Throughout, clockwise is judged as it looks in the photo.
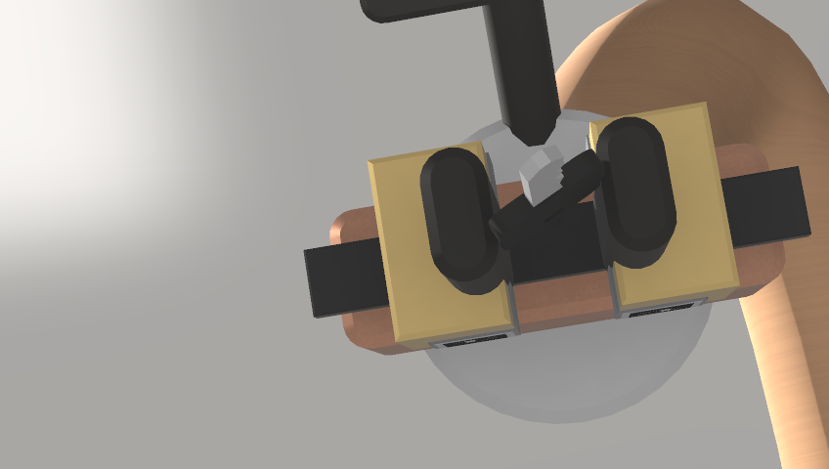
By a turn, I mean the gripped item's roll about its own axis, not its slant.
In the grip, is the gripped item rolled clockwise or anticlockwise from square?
Anticlockwise
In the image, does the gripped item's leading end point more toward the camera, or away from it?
Toward
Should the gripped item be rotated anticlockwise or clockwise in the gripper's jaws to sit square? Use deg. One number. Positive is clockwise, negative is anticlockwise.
26
